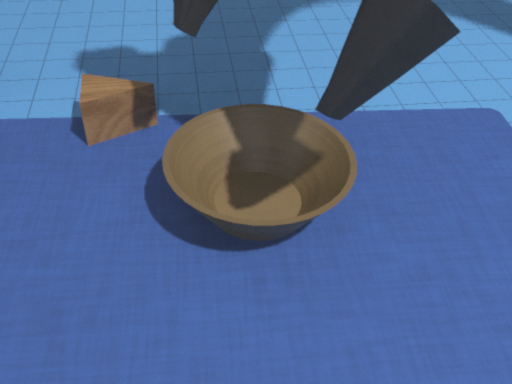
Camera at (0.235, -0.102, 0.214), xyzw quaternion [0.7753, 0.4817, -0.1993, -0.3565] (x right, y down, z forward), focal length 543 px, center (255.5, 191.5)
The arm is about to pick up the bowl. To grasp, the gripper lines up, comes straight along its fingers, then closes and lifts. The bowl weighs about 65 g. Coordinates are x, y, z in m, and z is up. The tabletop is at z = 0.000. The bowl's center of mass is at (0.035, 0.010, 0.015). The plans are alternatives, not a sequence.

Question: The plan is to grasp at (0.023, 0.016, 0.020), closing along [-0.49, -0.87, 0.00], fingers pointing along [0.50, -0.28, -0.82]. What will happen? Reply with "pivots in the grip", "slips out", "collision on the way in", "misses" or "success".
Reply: collision on the way in

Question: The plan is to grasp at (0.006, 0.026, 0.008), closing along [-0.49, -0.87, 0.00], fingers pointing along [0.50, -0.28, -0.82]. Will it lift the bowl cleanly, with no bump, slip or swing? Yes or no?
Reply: No
